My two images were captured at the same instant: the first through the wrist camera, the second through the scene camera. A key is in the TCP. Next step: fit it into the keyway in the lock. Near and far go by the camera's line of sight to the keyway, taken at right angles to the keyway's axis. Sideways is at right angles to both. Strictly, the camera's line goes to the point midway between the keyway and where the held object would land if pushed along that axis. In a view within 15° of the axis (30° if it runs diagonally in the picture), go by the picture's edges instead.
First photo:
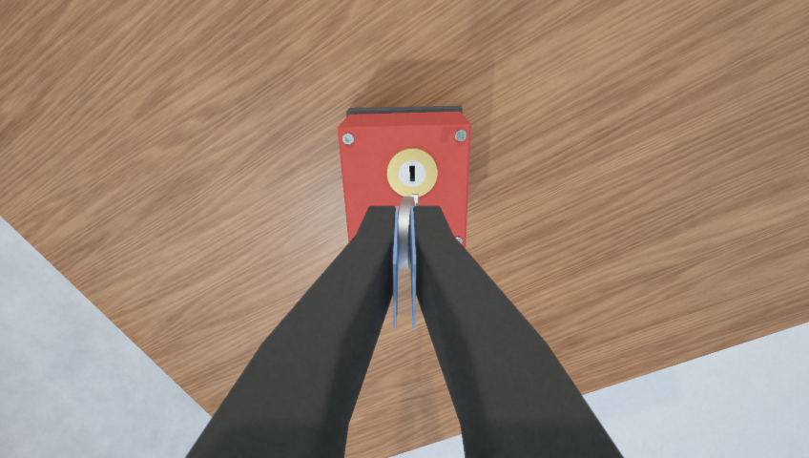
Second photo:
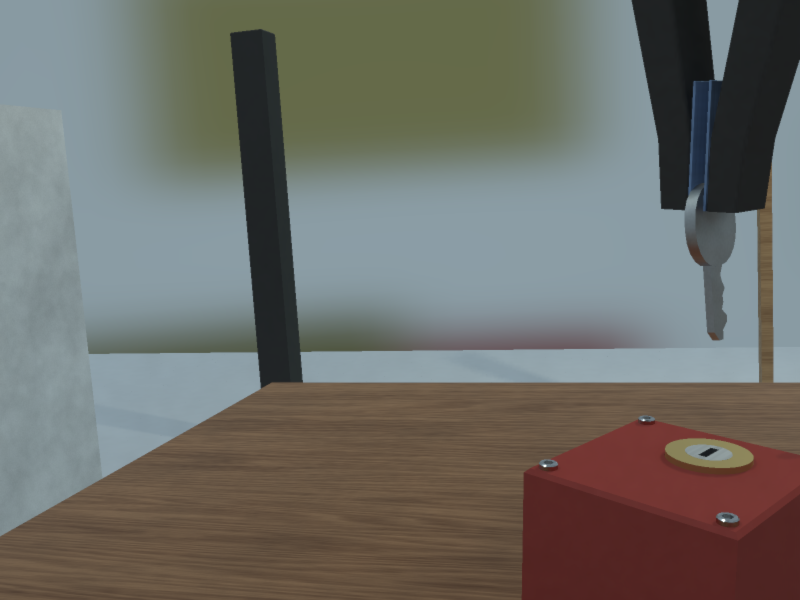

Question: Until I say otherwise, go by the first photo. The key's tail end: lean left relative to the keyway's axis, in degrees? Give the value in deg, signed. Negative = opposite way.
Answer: 7
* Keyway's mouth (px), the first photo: (412, 173)
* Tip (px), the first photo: (416, 198)
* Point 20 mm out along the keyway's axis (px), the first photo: (412, 185)
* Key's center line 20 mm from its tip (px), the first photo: (411, 215)
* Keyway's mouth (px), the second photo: (708, 452)
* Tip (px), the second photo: (718, 339)
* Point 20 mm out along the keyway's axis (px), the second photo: (712, 392)
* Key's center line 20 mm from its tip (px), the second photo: (714, 276)
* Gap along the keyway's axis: 38 mm
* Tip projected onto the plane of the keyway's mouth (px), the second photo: (711, 453)
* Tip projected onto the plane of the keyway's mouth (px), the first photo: (414, 174)

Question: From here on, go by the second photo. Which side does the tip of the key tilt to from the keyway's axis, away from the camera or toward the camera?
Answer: Toward

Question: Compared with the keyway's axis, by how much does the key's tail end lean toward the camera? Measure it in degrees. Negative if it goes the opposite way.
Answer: -3
